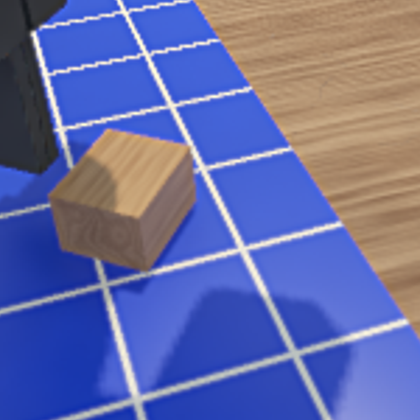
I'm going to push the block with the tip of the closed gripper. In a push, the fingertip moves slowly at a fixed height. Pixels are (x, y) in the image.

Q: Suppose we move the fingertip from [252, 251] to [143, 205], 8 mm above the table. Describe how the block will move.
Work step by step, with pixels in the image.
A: In the image, it goes mostly left.
The center of mass is at [126, 197].
The push's line passes through the center of mass.
Pushing left, through the center of mass, slides it with almost no turn.
Answer: It slides along with almost no turn.
